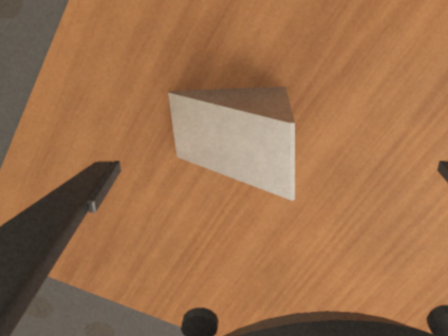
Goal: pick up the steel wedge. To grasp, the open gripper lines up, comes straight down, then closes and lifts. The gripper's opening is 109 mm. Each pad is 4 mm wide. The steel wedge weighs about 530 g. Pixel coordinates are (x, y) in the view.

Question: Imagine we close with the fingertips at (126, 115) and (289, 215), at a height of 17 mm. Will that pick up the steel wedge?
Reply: No.
